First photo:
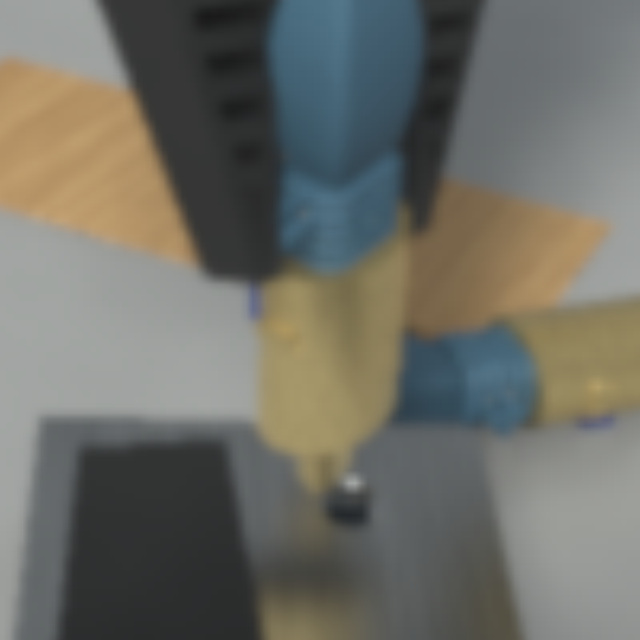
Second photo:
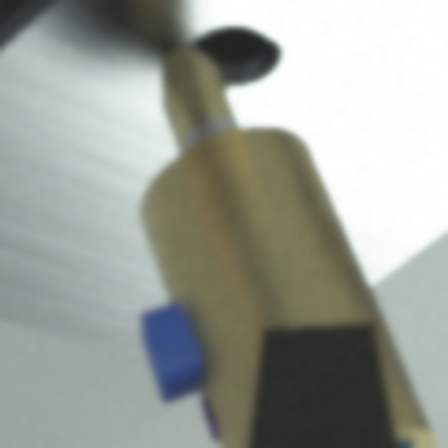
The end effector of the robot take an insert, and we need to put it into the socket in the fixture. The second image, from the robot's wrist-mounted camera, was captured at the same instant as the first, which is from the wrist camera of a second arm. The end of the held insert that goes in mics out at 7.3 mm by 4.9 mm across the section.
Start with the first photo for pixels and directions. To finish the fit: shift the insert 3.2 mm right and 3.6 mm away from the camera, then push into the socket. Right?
Not yet. That move goes the wrong way. Swing the insert's rear end 2 deg right and 10 deg away from the camera, pivoting on its tip. Twist it 42 deg counterclockwise, as seen from its rear end. Shift the insert 3.2 mm right and 3.6 mm towards the camera. Then slide it straight in.
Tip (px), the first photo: (323, 478)
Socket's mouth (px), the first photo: (348, 503)
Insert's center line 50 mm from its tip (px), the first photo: (341, 128)
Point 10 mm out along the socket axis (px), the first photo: (356, 430)
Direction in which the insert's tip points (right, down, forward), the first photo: [-0.07, 0.83, 0.55]
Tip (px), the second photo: (180, 64)
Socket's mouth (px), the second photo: (236, 56)
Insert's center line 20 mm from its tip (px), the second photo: (264, 280)
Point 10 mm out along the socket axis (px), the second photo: (270, 148)
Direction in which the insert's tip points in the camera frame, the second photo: [-0.41, -0.81, 0.43]
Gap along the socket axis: 0.6 mm
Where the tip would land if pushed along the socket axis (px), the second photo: (178, 59)
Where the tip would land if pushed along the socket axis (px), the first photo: (323, 482)

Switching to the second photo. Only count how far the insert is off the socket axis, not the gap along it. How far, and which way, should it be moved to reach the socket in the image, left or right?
4.4 mm right
